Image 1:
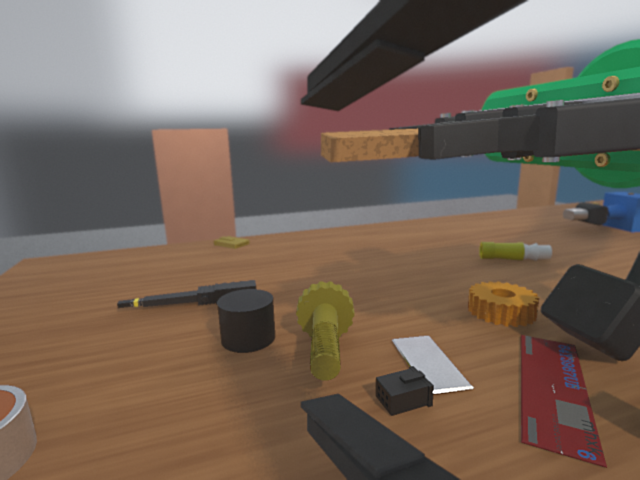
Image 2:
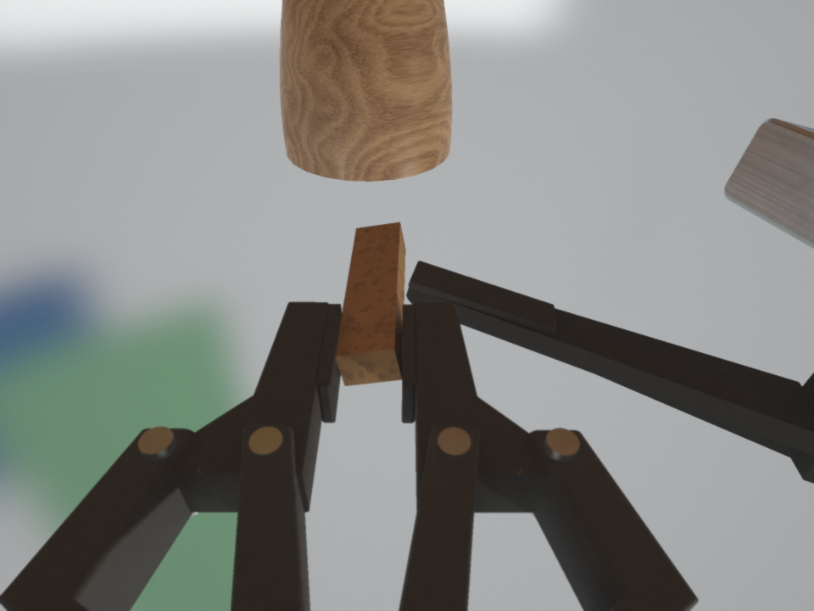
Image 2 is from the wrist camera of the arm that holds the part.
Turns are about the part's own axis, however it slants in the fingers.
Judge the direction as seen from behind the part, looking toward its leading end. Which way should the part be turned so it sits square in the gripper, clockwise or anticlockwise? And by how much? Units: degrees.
10.3° clockwise
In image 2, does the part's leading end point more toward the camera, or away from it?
away
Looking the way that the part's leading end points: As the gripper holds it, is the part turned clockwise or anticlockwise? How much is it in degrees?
10.3° anticlockwise
